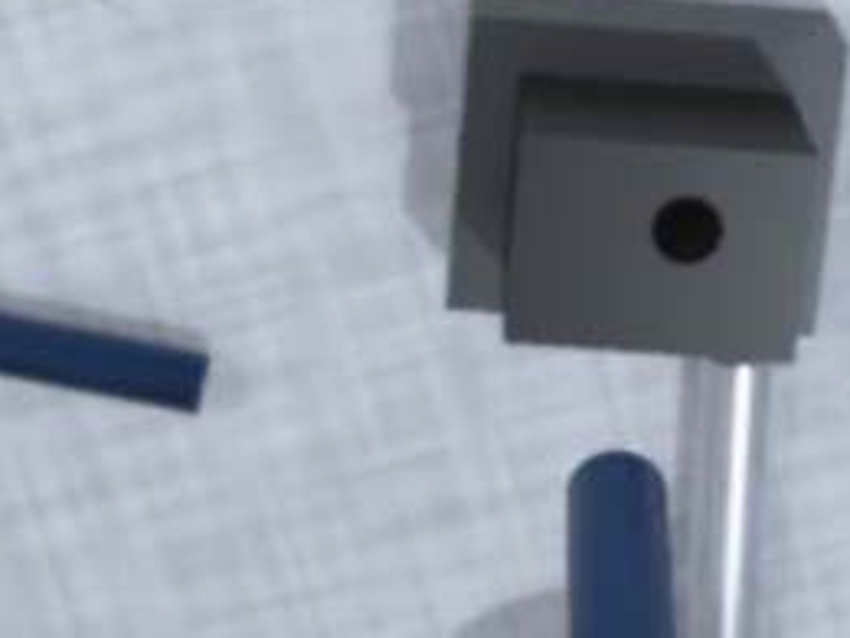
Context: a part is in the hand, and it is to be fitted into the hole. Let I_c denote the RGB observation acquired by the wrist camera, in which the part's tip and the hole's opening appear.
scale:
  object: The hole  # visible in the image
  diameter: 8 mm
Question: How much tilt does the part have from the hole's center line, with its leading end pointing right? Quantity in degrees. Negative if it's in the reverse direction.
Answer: 2.6

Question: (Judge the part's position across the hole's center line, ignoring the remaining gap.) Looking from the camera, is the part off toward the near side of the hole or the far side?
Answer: Near side

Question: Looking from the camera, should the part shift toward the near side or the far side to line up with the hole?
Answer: Far side

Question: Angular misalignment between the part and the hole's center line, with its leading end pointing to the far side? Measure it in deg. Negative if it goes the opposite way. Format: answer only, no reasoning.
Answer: -4.8
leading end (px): [616, 495]
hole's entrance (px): [687, 230]
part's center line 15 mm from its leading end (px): [622, 617]
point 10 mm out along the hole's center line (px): [695, 265]
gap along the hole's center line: 76 mm
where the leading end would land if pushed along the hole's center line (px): [577, 158]
